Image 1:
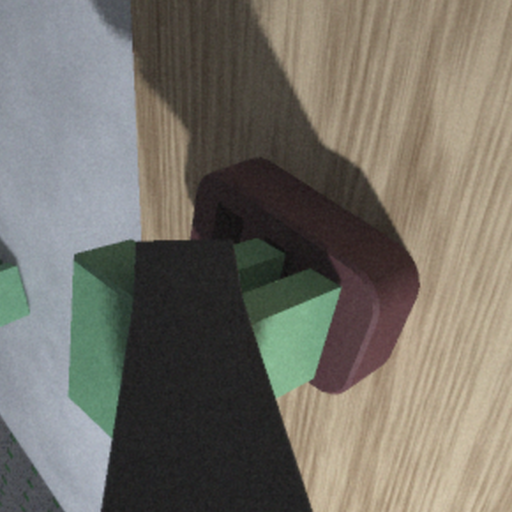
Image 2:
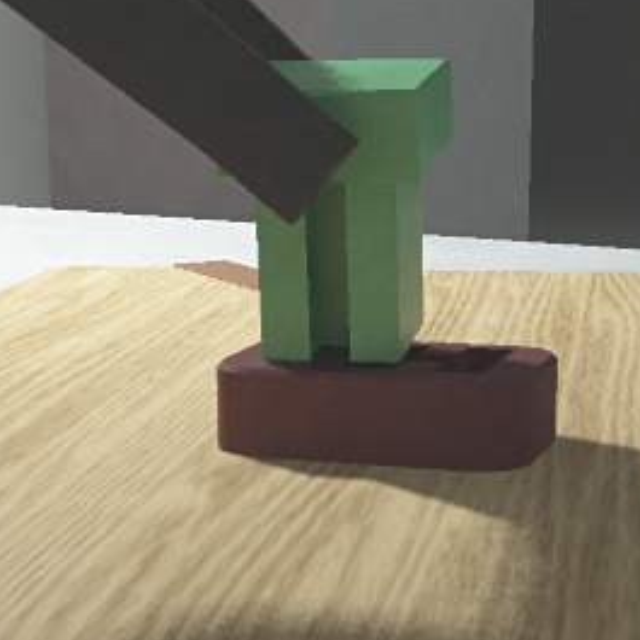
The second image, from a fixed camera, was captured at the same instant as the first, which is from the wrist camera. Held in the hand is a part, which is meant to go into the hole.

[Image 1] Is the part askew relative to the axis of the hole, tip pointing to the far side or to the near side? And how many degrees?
far side, 5°
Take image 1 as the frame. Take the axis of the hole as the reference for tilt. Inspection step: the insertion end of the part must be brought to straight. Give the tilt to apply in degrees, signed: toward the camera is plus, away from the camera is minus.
5°
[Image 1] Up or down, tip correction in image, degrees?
Up 4°
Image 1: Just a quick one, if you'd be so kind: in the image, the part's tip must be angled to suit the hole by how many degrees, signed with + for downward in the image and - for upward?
-4°
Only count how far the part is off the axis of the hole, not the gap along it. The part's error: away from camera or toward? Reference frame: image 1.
Toward the camera.
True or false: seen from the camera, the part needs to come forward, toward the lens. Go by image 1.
False
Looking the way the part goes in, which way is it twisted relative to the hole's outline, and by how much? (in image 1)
Counterclockwise, 6°
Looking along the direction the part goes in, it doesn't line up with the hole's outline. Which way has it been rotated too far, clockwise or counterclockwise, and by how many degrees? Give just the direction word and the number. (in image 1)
counterclockwise 6
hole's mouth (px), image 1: (245, 270)
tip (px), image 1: (288, 307)
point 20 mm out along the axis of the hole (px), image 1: (195, 293)
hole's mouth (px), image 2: (430, 357)
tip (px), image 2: (345, 345)
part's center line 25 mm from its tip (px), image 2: (341, 235)
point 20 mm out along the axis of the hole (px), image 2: (431, 267)
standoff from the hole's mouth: 1.9 mm
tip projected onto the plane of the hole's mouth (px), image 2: (345, 354)
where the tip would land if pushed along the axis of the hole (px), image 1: (292, 305)
